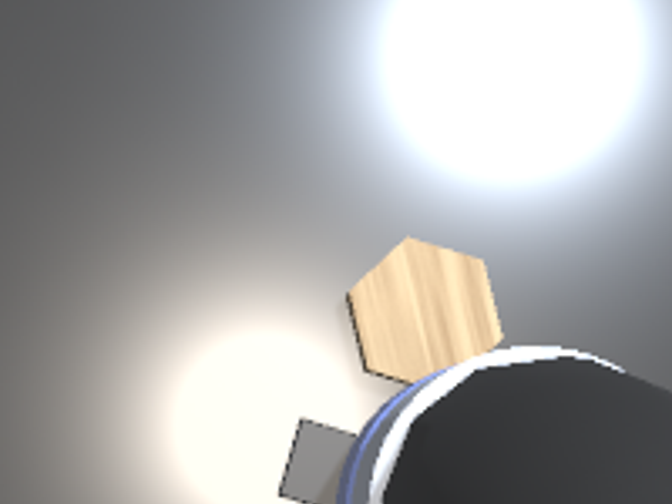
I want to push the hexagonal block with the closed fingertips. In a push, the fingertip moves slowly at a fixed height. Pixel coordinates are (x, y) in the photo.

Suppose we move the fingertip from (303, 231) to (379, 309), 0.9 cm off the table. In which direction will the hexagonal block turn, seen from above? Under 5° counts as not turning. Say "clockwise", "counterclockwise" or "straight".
counterclockwise
